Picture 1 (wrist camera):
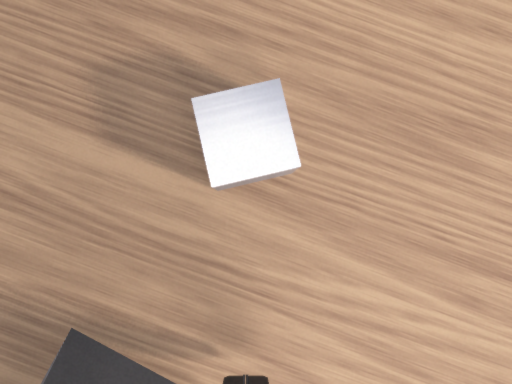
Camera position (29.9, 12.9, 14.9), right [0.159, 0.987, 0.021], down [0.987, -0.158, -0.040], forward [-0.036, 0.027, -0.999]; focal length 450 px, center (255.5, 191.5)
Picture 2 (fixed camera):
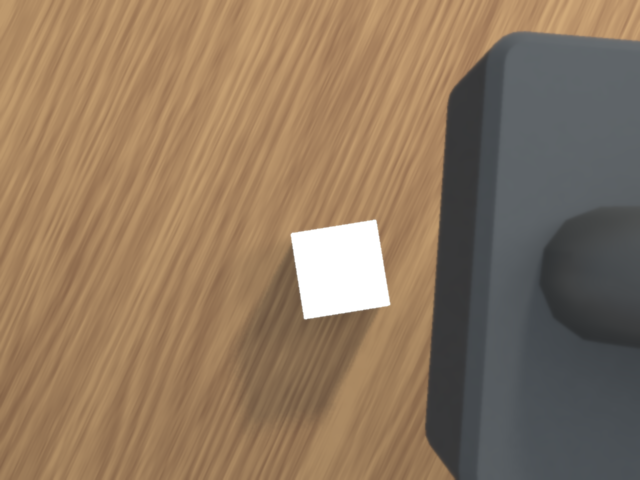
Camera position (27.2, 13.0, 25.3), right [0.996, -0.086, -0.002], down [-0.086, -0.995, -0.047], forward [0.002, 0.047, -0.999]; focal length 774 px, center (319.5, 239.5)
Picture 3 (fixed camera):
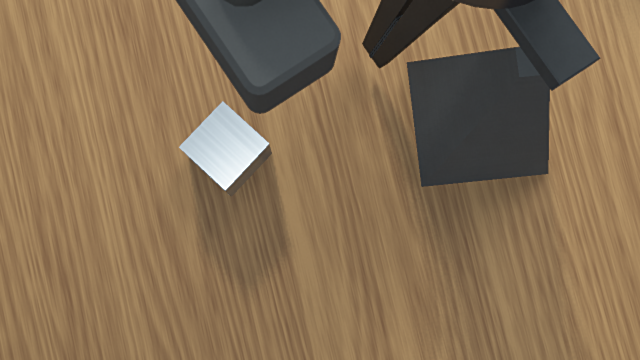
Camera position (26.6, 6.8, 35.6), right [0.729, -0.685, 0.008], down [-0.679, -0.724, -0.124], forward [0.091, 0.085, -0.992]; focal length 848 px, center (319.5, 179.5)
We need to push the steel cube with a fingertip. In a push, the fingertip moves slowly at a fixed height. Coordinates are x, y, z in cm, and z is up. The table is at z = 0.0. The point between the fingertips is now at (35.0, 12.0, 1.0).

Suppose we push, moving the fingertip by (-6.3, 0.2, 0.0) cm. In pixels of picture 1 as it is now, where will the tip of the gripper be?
(220, 174)

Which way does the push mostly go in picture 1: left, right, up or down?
up

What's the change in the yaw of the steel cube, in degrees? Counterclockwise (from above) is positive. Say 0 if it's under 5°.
-14

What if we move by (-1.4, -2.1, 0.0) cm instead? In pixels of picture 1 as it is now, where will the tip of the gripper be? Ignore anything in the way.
(169, 346)
